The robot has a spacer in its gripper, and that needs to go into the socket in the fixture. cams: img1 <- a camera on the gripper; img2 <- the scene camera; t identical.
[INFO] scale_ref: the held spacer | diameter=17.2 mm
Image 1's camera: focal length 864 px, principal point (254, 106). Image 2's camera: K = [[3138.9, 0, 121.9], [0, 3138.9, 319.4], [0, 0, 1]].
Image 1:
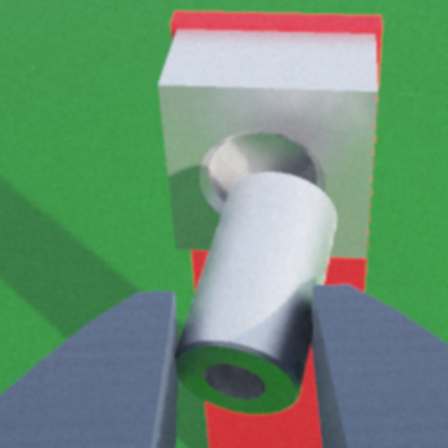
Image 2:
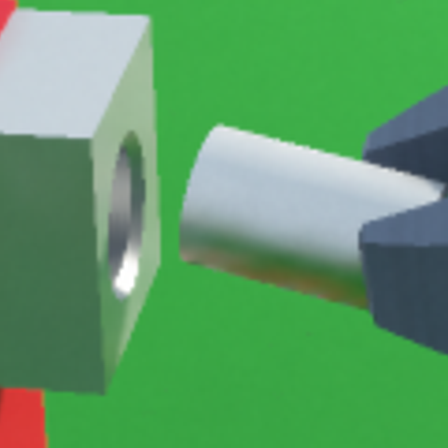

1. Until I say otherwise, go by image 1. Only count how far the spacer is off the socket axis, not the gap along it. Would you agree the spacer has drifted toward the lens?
Yes
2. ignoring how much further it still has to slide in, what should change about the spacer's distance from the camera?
make it farther
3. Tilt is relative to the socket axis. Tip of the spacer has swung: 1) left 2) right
2
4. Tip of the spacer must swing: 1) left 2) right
1
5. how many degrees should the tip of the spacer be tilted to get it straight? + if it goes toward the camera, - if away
-8.8°
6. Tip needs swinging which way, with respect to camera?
Away from the camera.
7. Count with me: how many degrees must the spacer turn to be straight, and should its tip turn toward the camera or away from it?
8.8 degrees, away from the camera.
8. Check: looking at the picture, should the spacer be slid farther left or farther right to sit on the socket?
Farther left
